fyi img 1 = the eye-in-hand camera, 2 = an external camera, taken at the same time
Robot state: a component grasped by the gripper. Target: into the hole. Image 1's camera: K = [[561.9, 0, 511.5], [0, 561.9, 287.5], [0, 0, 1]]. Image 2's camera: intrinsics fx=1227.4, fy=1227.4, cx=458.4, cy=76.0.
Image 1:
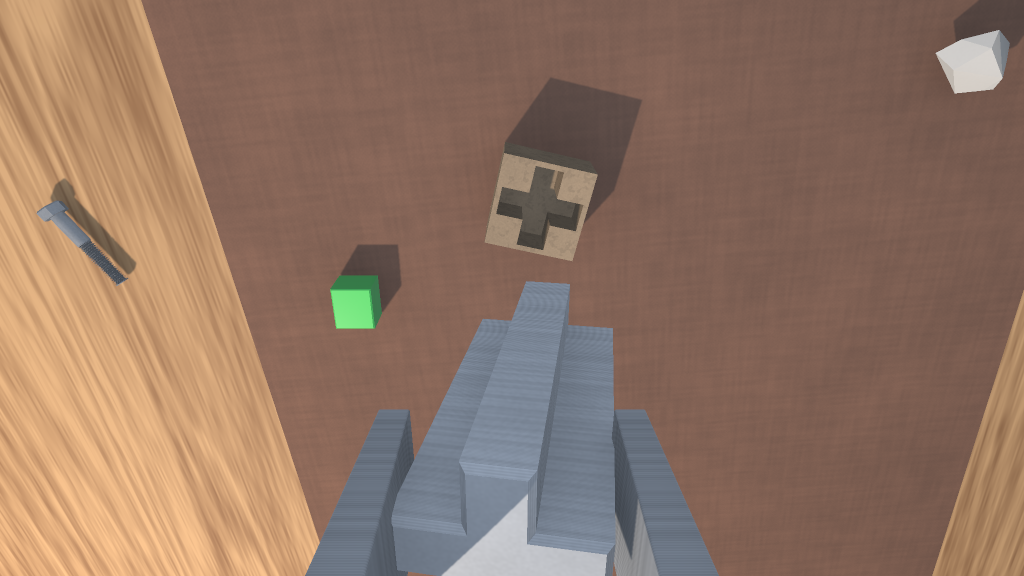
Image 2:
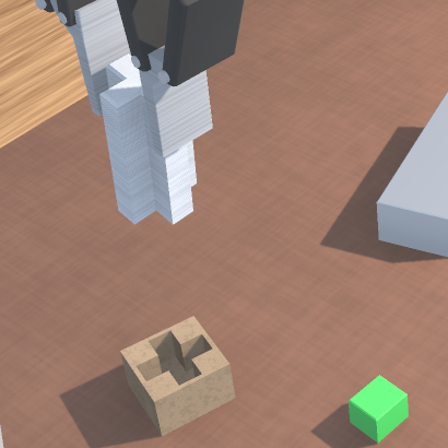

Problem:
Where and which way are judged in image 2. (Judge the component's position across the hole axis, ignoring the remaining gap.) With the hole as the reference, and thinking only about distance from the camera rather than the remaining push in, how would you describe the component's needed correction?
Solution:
Closer to the camera
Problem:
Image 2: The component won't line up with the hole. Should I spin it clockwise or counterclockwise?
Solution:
Spin it 13° clockwise.
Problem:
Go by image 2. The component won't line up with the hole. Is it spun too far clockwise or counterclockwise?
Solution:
It's spun 13° too far counterclockwise.
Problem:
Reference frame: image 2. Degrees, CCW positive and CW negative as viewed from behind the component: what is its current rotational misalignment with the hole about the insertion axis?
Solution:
13°
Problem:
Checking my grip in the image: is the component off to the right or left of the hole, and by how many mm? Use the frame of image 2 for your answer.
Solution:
Right, 6 mm
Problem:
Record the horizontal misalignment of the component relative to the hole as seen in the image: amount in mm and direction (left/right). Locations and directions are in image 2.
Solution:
6 mm right
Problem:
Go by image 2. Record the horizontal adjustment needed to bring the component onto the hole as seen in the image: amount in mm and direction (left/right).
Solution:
6 mm left
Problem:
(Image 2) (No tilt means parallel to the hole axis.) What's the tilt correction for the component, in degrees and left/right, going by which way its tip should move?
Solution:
2° right
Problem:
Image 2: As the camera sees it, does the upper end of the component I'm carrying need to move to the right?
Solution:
No
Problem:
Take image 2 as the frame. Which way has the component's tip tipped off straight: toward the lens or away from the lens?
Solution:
Away from the lens, by 9°.
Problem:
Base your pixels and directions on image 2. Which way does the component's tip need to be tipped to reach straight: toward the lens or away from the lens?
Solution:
Toward the lens, by 9°.
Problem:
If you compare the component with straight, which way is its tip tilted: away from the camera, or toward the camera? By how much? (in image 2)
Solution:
Away from the camera, 9 degrees
